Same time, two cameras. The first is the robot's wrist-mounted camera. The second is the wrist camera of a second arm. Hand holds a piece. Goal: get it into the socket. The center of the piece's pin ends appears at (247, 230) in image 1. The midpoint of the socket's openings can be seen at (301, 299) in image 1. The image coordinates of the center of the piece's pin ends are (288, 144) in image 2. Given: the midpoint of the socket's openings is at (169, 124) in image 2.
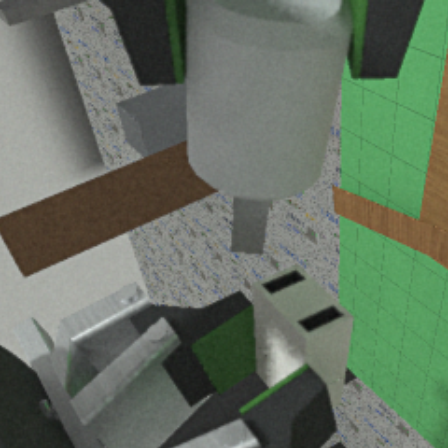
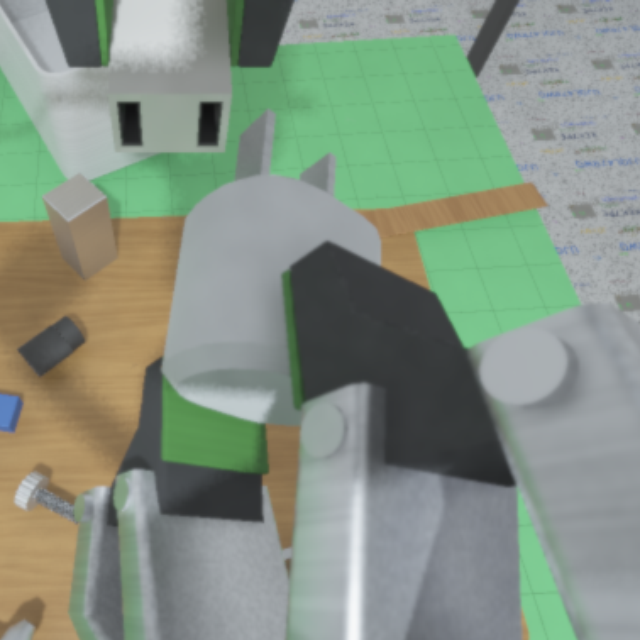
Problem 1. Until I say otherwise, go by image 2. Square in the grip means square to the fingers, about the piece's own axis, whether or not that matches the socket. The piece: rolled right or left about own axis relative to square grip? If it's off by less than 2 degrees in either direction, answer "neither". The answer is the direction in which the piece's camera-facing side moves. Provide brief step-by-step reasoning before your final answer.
Across its tip, its midline runs from (253, 120) to (320, 166)
Square in the fingers, that would run from (253, 120) to (321, 165)
So it's rolled about 0°
Answer: neither

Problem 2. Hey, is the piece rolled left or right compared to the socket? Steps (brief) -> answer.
Across its tip, its midline runs from (253, 120) to (320, 166)
Matched to the socket, that would run from (243, 139) to (334, 149)
So it's rolled about 32° right
Answer: right

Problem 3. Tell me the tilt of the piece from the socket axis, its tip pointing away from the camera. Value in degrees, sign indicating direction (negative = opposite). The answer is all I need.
-3

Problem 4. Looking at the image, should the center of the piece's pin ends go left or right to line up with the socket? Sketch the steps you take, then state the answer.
Tip at (288, 144), socket at (169, 124)
Gap along the axis ≈ 5.2 mm
Pushed straight in, it lands at (285, 119)
Its miss has a component of 116.5 px right
Scale that way ≈ 6.34 px/mm
Offset = 116.5 / 6.34 = 18.4 mm
Answer: left

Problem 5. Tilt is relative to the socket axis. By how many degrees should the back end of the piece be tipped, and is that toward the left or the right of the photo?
9°, toward the right.

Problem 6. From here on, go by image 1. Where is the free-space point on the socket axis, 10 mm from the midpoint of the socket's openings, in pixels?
(303, 256)

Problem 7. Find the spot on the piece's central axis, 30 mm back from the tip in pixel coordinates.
(263, 72)

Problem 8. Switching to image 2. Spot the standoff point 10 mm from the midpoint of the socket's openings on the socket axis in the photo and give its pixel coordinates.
(169, 173)

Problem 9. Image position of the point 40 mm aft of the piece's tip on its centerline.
(266, 387)

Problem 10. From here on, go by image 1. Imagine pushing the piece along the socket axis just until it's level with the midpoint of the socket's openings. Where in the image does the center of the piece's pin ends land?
(248, 252)
